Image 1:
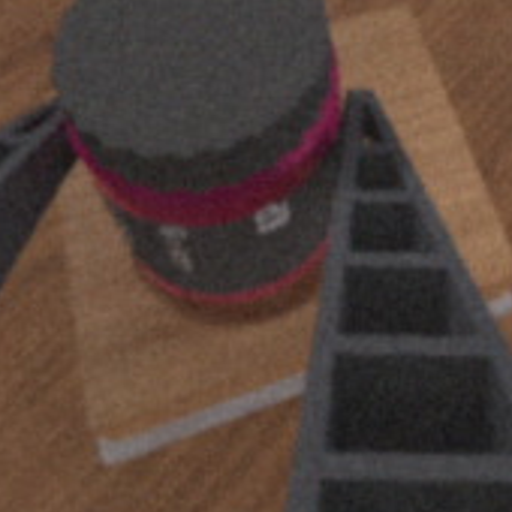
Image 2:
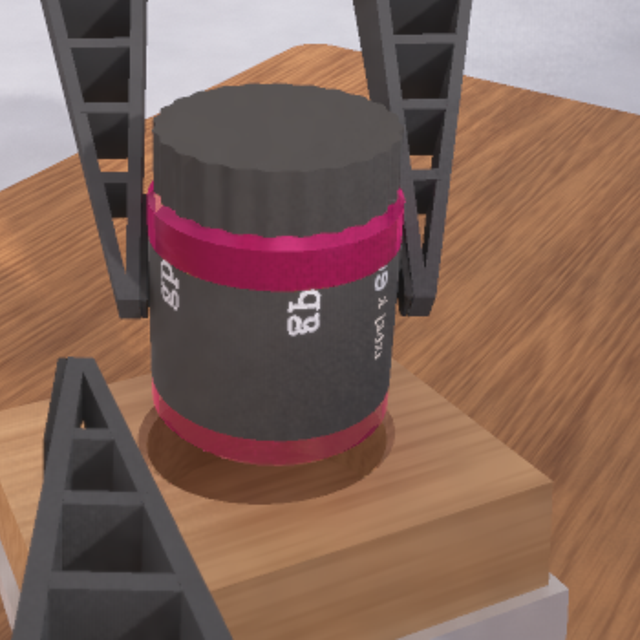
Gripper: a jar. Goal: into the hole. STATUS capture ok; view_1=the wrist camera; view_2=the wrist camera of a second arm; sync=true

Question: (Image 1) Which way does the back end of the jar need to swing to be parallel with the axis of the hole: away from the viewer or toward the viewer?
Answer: Toward
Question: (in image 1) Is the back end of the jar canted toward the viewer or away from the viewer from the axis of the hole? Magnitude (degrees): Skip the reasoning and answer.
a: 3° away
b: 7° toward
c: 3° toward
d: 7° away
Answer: d
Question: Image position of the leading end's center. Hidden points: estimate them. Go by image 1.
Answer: (238, 196)
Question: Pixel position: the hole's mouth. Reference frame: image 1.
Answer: (245, 204)
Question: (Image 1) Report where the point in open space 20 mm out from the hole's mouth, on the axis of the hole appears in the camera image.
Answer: (239, 171)
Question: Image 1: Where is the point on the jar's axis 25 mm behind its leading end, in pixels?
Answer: (222, 140)
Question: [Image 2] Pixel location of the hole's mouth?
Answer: (265, 428)
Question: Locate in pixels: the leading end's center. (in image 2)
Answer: (268, 397)
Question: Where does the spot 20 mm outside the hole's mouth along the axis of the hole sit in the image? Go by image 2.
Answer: (259, 341)
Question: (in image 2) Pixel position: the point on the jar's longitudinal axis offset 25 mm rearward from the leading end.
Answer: (271, 291)
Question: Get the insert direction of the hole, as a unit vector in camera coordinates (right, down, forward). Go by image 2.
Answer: [0.08, 0.94, 0.33]
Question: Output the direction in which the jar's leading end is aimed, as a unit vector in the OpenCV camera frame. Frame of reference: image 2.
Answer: [0.01, 0.91, 0.42]
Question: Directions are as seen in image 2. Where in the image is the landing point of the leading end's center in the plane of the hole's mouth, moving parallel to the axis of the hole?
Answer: (270, 426)
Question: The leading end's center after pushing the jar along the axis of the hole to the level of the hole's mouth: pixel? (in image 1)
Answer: (240, 207)
